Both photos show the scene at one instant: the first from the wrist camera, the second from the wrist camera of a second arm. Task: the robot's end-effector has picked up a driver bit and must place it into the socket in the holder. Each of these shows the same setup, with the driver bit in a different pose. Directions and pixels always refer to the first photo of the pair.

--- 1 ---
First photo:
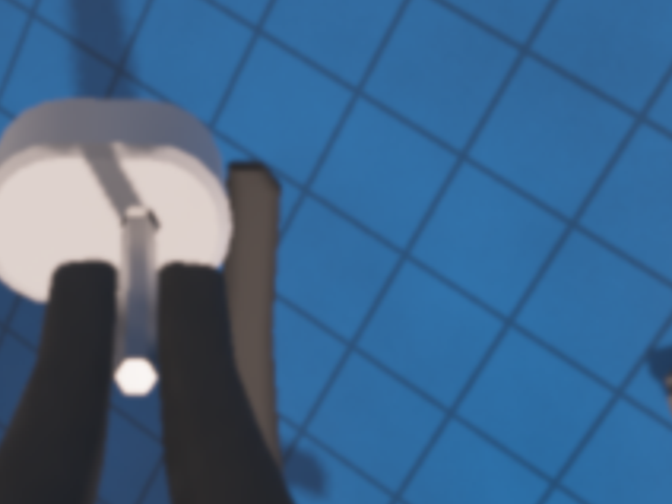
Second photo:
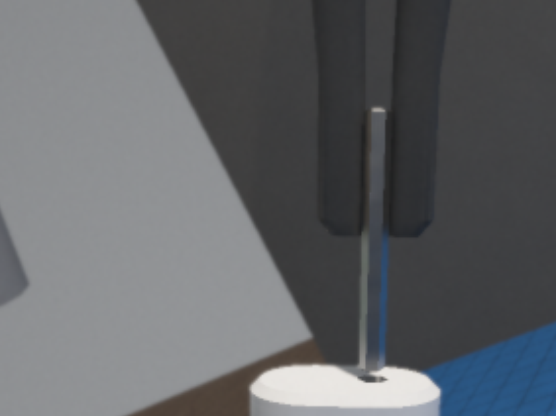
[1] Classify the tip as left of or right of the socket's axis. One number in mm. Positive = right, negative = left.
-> 0
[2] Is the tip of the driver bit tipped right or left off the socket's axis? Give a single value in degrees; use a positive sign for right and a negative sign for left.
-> 0
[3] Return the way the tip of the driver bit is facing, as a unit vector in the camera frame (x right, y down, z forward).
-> [0.01, -0.33, 0.95]

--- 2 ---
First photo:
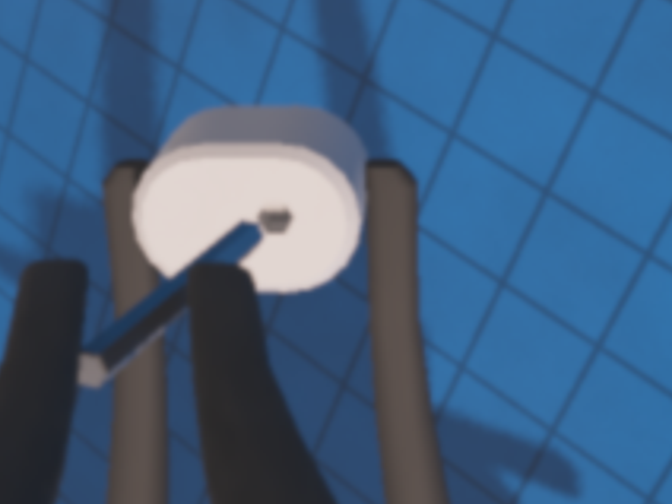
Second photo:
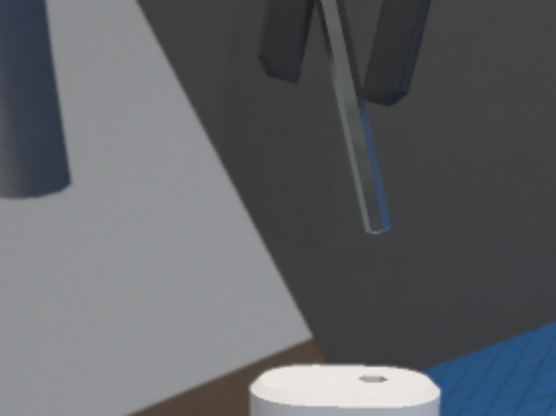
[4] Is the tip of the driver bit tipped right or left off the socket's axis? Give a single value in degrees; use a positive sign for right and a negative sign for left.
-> 13
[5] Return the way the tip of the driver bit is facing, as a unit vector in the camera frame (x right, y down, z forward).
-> [0.46, -0.30, 0.84]
